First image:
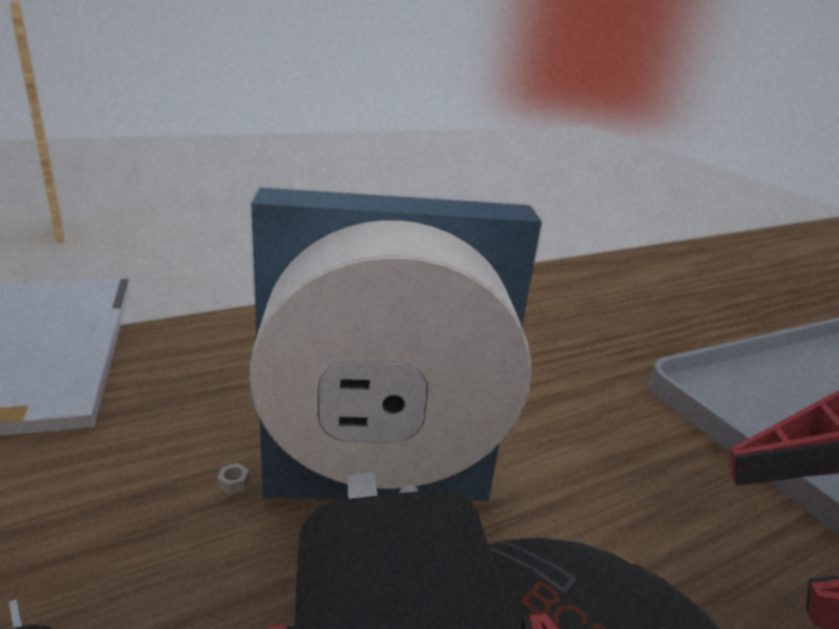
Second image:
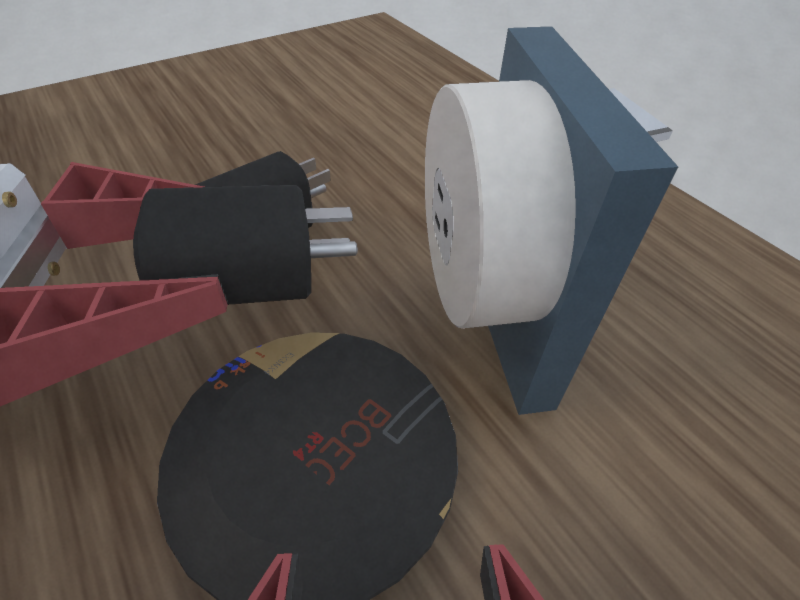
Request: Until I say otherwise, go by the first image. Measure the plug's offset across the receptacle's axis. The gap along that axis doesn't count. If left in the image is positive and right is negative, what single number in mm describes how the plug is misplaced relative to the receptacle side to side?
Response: -2.6 mm
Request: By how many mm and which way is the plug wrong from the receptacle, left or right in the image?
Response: 2.6 mm right
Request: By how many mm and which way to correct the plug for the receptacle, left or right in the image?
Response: 2.6 mm left
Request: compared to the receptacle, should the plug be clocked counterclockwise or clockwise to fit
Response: clockwise
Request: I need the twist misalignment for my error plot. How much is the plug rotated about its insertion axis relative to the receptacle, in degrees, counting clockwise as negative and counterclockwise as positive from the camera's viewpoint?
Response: 6°
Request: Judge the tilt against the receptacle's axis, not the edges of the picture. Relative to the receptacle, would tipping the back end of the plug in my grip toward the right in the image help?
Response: No
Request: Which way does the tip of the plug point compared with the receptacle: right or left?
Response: Left
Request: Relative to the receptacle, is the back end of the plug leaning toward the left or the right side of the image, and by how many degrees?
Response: Toward the right side, 4 degrees
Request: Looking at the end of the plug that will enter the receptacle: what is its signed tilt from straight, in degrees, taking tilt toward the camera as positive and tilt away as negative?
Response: -5°
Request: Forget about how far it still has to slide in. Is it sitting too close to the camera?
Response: No
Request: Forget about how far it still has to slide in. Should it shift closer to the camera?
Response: Yes
